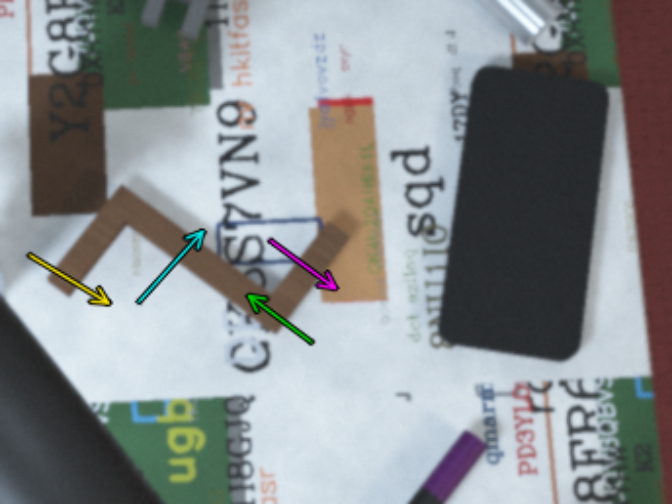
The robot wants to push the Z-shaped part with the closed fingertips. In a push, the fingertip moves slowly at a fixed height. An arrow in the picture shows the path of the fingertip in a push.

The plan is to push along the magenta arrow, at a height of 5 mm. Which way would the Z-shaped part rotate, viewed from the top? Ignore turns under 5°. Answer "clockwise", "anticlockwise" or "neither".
clockwise
